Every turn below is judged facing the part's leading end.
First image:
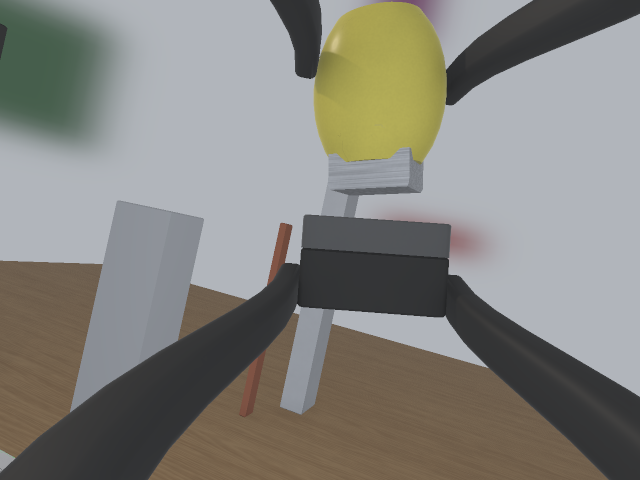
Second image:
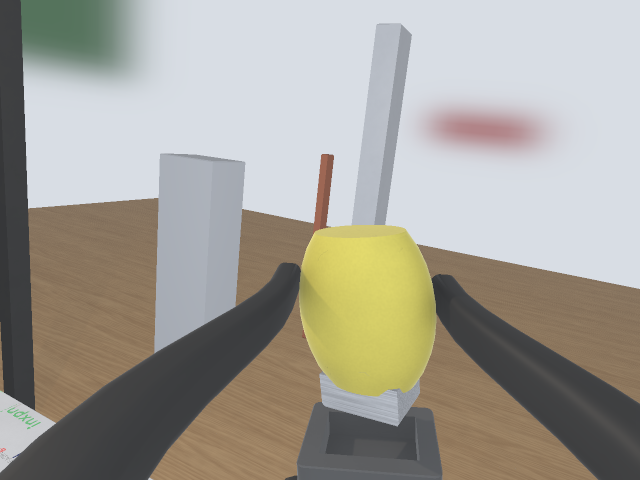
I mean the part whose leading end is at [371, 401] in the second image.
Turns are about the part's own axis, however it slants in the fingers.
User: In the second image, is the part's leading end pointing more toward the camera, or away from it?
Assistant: Away
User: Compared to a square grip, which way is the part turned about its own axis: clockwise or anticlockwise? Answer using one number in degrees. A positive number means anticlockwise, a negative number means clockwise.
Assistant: 29
